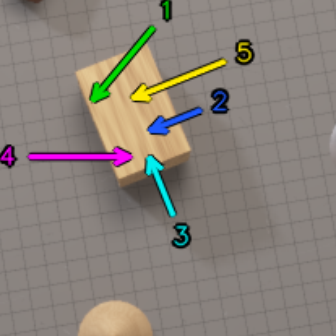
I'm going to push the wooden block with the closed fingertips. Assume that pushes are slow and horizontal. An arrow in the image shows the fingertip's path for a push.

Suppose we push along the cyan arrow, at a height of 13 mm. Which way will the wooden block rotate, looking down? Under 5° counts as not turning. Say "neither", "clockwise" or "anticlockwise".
neither

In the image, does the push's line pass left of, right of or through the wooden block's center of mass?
Through it

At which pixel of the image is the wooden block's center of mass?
(133, 117)

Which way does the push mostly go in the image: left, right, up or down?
up
